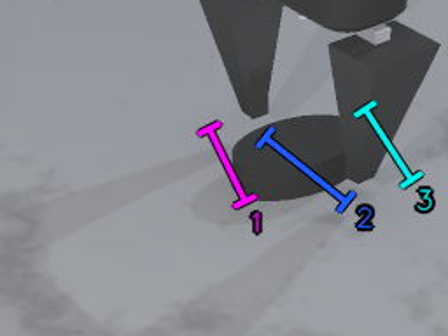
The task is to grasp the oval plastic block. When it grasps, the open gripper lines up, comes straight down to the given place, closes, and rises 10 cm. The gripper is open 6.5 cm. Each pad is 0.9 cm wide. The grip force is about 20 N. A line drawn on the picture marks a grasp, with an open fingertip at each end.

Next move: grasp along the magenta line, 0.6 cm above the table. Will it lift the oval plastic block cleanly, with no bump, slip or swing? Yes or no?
No
